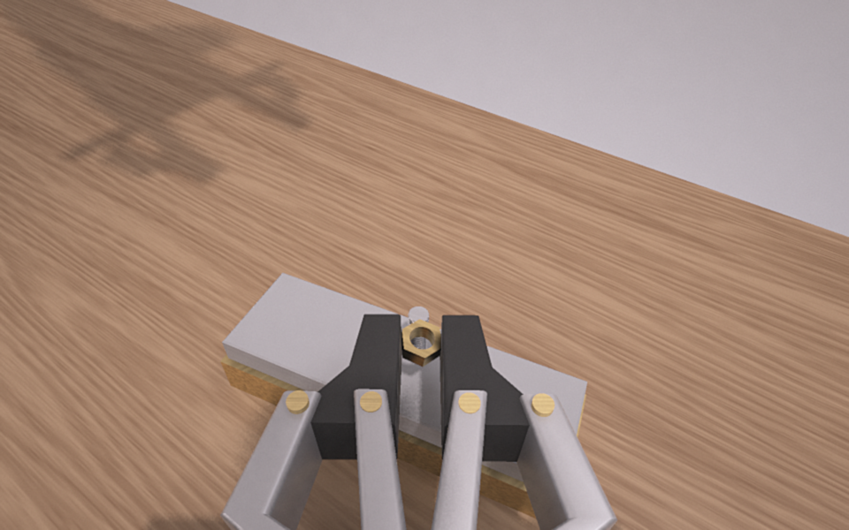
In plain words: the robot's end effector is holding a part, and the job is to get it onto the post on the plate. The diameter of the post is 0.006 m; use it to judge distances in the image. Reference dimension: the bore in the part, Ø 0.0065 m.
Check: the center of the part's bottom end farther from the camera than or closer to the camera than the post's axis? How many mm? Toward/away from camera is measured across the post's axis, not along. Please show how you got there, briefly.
Leading end at (419, 347), post at (418, 313)
Gap along the axis ≈ 2.0 mm
Pushed straight on, it lands at (419, 352)
Its miss has a component of 38.3 px closer to the camera
Scale that way ≈ 3.0 px/mm
Offset = 38.3 / 3.0 = 12.8 mm
So: 12.8 mm closer
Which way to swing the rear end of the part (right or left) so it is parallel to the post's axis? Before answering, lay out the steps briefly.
Leading end at (419, 347)
10 mm back along its center line: (424, 327)
If it were straight, that would be at (421, 323)
The difference has a component of 3.3 px right
At about 4.13 px/mm, that's 3.3 / 4.13 = 0.8 mm
Its rear end leans asin(0.8 / 10) = 5° that way, so its leading end points left
So: left
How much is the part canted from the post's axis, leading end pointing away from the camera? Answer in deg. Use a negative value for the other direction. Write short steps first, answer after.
Leading end at (419, 347)
10 mm back along its center line: (424, 327)
If it were straight, that would be at (421, 323)
The difference has a component of 3.3 px closer to the camera
At about 3.29 px/mm, that's 3.3 / 3.29 = 1.0 mm
Its rear end leans asin(1.0 / 10) = 6° that way, so its leading end points farther from the camera
So: +6
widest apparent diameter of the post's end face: 21 px
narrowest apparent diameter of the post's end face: 16 px
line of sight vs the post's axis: 39°
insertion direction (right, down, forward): [-0.04, 0.71, 0.70]
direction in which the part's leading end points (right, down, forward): [-0.12, 0.63, 0.77]
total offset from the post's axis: 12.8 mm
